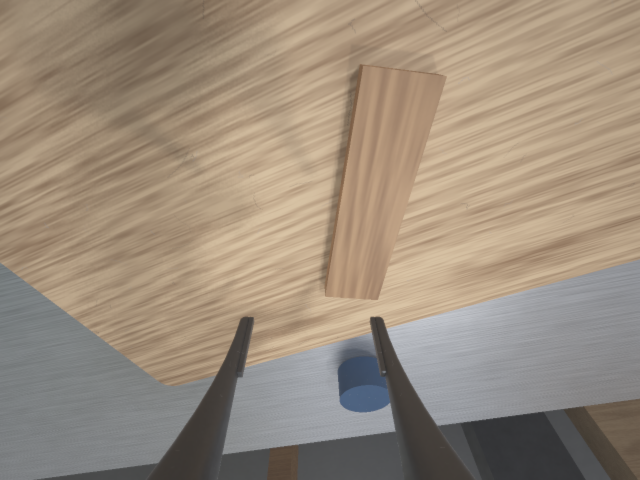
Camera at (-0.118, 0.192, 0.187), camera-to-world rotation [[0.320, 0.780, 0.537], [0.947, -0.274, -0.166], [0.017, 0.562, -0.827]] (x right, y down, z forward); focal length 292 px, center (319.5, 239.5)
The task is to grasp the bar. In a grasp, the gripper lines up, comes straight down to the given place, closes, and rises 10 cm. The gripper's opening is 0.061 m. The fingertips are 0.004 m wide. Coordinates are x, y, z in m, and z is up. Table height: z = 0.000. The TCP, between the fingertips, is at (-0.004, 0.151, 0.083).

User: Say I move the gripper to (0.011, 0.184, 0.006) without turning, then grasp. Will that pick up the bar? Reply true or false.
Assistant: true
